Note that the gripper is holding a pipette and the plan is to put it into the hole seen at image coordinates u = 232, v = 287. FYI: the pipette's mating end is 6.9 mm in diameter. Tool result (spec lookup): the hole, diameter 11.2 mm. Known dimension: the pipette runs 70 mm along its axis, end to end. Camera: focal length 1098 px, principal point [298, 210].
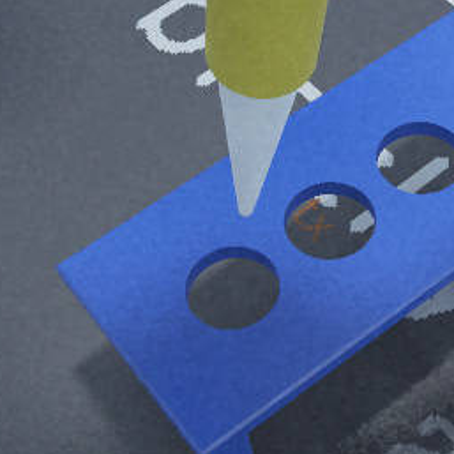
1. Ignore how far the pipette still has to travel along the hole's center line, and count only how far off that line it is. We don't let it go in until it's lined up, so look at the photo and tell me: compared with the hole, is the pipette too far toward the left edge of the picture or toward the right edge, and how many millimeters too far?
Toward the right edge, 2.9 mm

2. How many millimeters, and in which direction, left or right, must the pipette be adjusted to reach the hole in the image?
2.9 mm, left

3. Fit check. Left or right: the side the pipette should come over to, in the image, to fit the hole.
Left

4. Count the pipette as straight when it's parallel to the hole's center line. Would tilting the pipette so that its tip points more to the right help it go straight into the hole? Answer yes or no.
yes

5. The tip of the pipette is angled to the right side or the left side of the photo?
It is angled to the left side.

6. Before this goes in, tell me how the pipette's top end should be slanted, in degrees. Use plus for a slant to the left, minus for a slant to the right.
+6.7°

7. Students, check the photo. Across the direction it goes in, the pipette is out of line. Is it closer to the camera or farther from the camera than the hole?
Closer

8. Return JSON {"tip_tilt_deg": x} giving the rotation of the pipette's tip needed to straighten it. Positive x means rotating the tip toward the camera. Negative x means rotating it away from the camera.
{"tip_tilt_deg": 8.3}

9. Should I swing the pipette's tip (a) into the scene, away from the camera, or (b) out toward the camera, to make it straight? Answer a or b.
b

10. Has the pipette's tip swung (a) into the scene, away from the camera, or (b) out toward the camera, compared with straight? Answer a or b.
a
